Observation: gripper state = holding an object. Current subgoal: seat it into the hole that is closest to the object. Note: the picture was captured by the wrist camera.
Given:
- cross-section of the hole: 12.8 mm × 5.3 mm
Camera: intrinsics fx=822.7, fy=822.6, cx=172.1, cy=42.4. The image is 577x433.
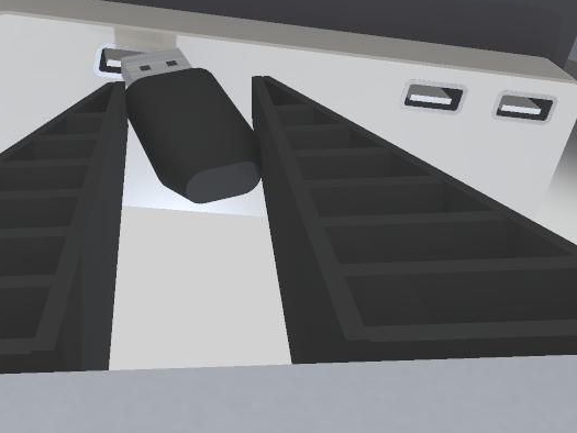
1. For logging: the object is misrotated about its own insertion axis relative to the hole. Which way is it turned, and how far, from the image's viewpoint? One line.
counterclockwise 13.0 degrees

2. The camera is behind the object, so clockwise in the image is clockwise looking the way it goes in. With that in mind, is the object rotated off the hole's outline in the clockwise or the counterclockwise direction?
It's rotated off in the counterclockwise direction.

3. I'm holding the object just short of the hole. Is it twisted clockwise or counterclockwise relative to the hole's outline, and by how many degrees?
Counterclockwise, 13.0 degrees.

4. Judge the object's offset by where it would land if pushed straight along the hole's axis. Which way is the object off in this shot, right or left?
It's off to the right.

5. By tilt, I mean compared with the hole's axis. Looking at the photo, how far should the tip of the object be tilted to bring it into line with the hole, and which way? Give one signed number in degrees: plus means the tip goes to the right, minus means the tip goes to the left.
8.8°

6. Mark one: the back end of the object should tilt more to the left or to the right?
left

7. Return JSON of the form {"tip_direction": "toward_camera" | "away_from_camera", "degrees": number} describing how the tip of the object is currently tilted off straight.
{"tip_direction": "toward_camera", "degrees": 7.0}

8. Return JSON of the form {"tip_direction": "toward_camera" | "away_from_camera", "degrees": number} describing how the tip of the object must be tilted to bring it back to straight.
{"tip_direction": "away_from_camera", "degrees": 7.0}

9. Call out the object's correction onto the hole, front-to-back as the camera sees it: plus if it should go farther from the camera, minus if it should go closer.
+0.7 mm

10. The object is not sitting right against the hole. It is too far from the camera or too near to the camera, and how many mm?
Too near to the camera, by 0.7 mm.

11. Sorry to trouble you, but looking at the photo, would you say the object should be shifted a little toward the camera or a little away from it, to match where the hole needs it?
away
